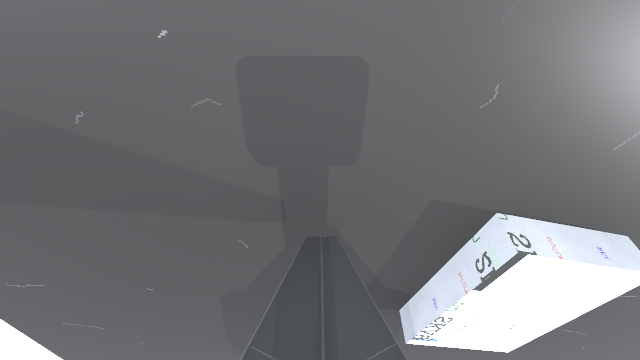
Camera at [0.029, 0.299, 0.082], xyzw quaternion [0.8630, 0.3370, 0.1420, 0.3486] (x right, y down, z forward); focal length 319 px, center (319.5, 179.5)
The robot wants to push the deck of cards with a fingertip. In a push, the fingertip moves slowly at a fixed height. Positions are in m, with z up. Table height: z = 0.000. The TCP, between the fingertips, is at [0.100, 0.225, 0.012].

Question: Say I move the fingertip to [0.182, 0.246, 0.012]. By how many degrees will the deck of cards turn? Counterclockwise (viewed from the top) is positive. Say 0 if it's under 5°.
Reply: 0

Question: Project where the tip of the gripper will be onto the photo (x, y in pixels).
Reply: [479, 292]

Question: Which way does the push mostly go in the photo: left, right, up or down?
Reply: right

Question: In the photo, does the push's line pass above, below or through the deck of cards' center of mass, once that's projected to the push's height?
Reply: Through it
